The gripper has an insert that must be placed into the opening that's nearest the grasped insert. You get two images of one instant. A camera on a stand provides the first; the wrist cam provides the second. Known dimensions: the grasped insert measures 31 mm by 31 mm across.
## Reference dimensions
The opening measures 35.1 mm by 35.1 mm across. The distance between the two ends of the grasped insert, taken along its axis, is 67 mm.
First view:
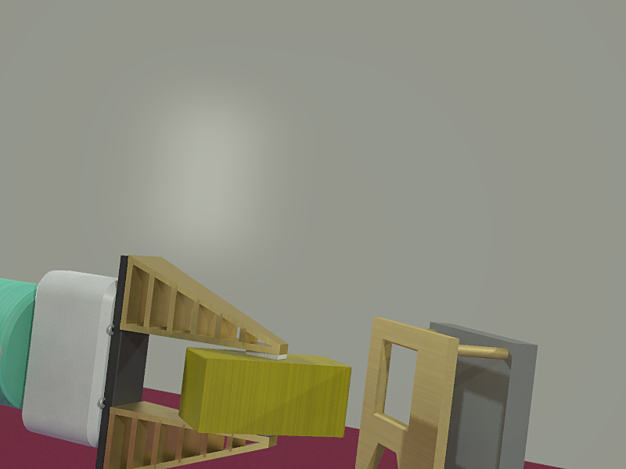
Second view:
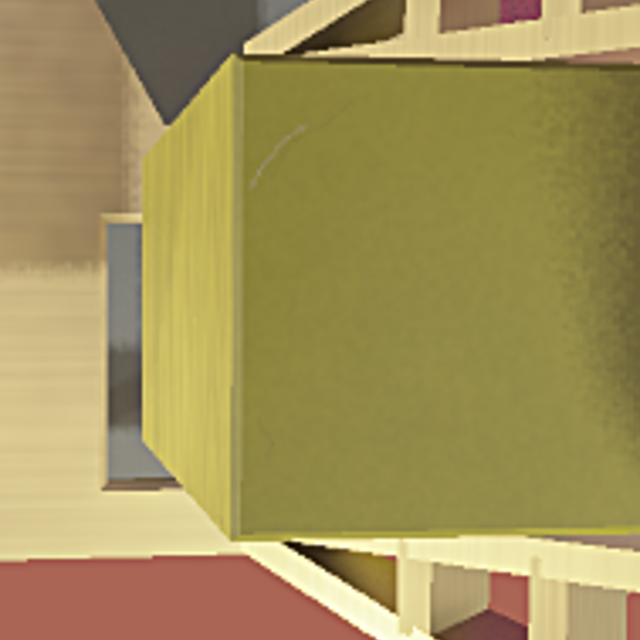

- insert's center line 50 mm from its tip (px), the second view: (397, 301)
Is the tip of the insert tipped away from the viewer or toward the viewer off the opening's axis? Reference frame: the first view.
away
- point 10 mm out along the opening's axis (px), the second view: (250, 355)
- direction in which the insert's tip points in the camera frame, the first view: [0.91, 0.11, 0.39]
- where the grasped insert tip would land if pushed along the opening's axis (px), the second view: (229, 300)
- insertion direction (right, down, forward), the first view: [0.93, 0.11, 0.36]
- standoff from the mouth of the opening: 30.4 mm
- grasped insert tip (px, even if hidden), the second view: (277, 300)
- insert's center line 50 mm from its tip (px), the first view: (229, 390)
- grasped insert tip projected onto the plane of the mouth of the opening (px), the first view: (393, 398)
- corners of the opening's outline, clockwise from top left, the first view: (382, 340), (416, 351), (407, 429), (374, 412)
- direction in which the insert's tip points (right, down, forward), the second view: [-0.13, -0.07, 0.99]
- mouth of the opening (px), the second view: (236, 352)
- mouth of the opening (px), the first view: (394, 383)
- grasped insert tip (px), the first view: (334, 395)
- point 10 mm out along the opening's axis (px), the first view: (375, 382)
